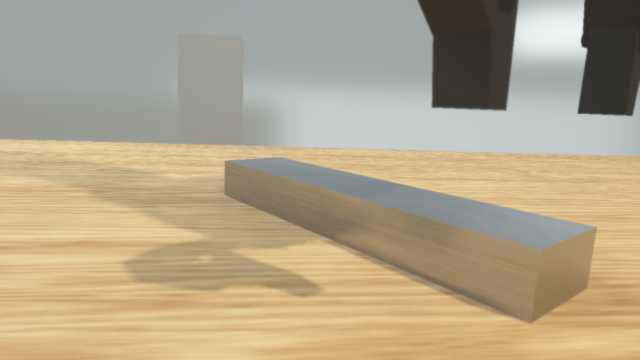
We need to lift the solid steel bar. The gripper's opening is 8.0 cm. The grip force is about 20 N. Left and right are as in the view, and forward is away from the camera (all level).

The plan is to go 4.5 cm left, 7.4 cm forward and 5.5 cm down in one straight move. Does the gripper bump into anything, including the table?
No.
